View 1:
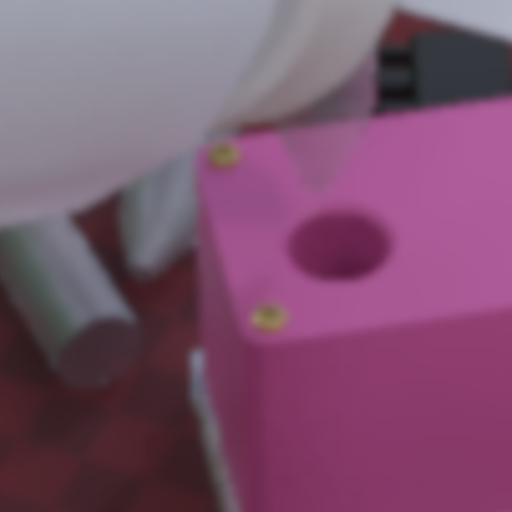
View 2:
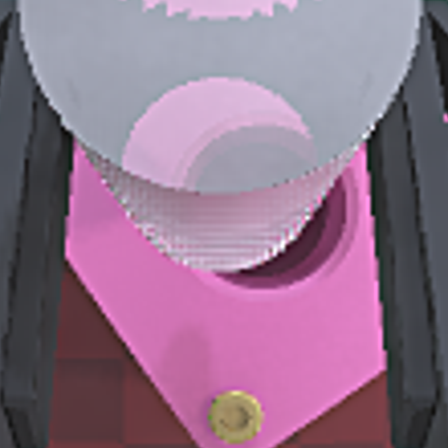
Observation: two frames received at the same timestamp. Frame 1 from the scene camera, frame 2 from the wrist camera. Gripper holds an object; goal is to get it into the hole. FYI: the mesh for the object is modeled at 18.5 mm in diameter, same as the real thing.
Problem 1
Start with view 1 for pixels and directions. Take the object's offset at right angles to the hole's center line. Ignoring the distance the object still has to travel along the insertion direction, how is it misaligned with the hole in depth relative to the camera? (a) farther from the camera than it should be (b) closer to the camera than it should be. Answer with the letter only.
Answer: a
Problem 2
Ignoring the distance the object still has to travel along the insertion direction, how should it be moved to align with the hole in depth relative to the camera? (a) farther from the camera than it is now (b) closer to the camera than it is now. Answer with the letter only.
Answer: b
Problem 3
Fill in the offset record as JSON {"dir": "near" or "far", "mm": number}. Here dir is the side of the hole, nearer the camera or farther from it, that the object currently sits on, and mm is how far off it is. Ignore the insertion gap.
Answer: {"dir": "far", "mm": 3.0}
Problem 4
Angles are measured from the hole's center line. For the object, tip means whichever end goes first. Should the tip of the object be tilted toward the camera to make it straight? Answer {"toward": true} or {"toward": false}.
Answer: {"toward": false}
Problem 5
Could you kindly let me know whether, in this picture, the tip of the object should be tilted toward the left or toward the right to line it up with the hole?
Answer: The tip should be tilted toward the right.
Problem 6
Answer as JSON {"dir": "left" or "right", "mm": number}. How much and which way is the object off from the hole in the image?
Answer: {"dir": "left", "mm": 3.9}
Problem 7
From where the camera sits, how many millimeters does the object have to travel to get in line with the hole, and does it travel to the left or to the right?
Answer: 3.9 mm, to the right
